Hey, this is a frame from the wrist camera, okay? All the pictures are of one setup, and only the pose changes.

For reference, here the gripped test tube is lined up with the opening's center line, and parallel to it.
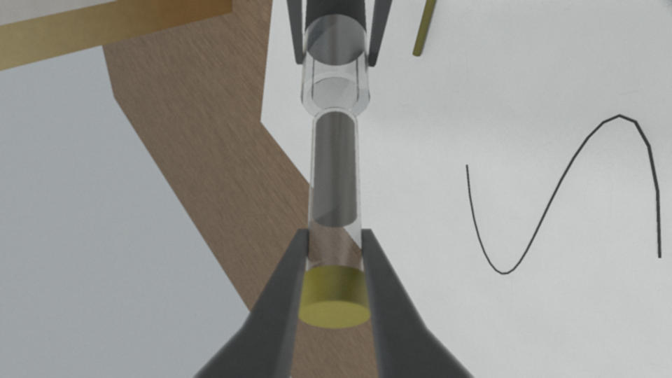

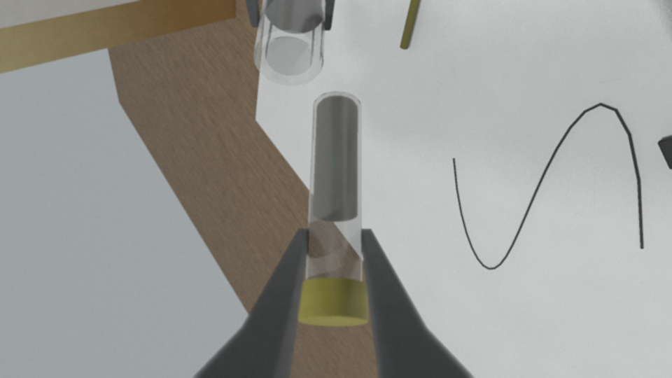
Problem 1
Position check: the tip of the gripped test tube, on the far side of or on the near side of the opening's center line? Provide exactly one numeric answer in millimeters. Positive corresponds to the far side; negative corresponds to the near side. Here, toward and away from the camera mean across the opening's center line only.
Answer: -3
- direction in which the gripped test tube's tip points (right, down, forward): [0.02, -0.92, 0.39]

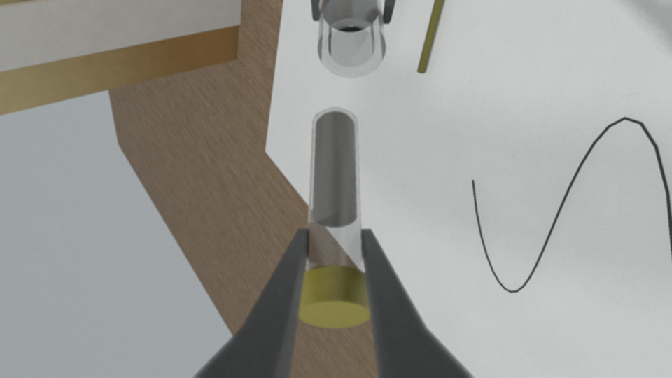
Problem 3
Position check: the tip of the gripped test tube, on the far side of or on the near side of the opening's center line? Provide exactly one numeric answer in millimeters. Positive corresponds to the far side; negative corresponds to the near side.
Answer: +10
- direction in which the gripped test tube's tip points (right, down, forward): [0.00, -0.81, 0.58]

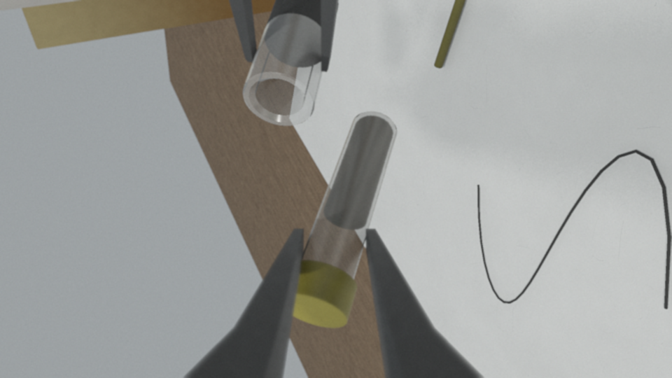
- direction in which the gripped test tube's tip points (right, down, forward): [0.28, -0.77, 0.57]

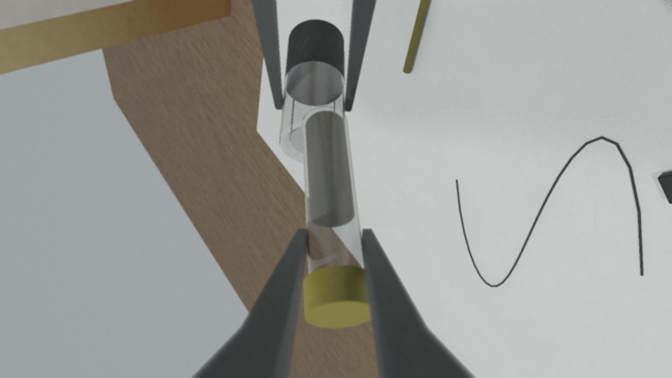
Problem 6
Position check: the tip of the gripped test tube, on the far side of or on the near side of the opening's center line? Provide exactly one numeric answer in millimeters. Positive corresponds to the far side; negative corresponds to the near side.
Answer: -15
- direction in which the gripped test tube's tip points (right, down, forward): [-0.07, -0.82, 0.57]

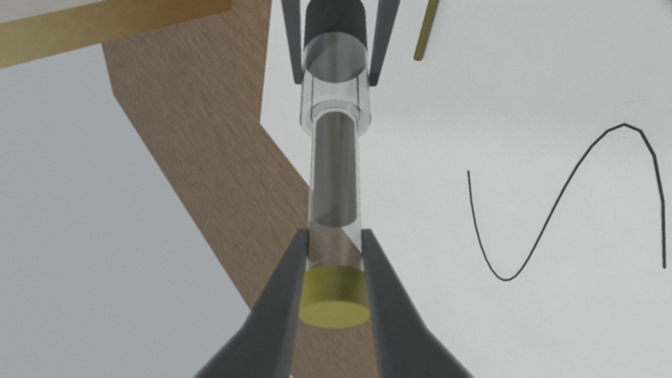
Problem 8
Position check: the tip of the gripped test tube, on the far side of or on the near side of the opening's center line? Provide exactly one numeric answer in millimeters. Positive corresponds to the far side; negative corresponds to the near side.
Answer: 0
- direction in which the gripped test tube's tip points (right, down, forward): [0.00, -0.81, 0.58]

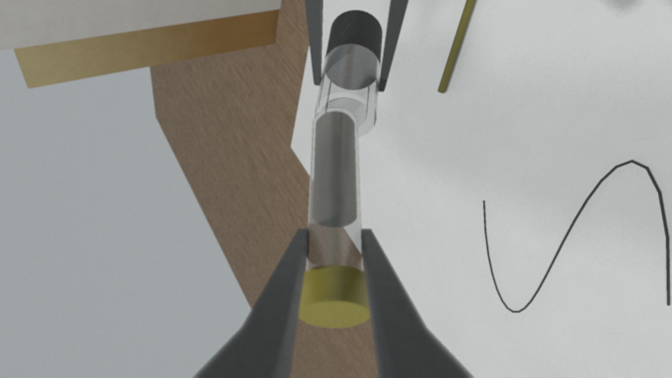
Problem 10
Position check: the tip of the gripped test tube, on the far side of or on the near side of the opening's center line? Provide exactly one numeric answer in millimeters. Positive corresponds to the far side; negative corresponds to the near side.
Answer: -16
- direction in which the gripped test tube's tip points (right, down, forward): [0.00, -0.81, 0.58]

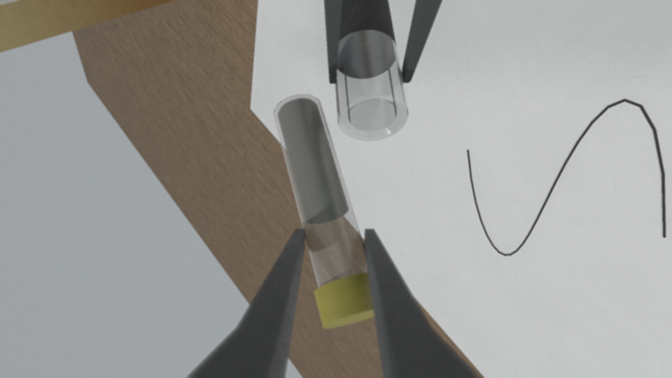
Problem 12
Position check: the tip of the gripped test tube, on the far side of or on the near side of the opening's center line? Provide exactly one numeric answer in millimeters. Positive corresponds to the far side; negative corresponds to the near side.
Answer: -12
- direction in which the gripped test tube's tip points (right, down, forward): [-0.27, -0.89, 0.36]
